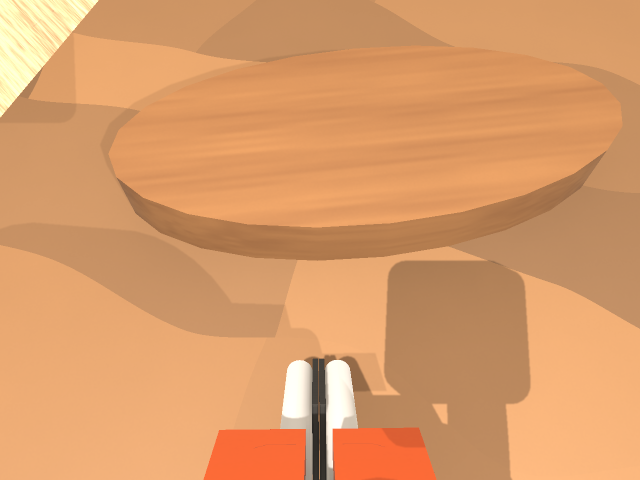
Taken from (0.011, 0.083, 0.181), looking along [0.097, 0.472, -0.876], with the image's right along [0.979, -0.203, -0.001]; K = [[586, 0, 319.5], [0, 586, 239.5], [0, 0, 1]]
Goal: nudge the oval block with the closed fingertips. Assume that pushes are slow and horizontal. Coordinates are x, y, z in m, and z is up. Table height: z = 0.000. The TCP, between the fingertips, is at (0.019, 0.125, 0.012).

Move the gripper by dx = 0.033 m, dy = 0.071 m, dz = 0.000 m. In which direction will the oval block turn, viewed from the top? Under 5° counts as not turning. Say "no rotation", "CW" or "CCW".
no rotation
